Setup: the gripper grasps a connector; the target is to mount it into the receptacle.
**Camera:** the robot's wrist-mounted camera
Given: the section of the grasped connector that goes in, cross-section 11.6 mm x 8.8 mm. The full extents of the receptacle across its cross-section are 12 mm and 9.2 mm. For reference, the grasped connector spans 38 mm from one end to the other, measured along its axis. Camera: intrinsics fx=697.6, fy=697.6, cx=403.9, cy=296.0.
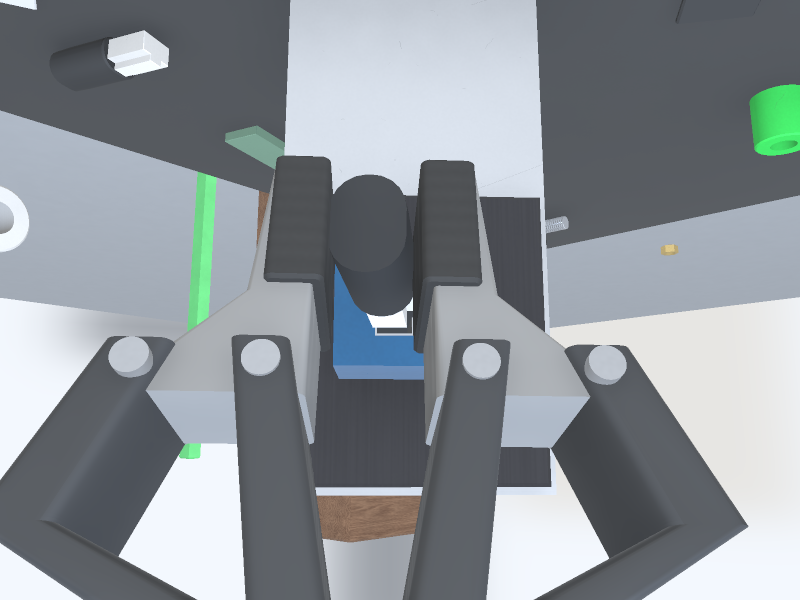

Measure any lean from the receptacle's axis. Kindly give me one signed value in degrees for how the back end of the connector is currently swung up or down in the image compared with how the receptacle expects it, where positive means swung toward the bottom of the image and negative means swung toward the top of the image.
-5°

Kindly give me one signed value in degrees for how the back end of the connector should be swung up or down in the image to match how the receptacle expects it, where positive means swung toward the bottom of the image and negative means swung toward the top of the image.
+5°

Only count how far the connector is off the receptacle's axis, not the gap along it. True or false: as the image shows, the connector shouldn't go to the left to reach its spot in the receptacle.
True

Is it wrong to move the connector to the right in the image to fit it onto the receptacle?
No

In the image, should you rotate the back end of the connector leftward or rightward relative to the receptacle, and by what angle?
Rightward, 7°
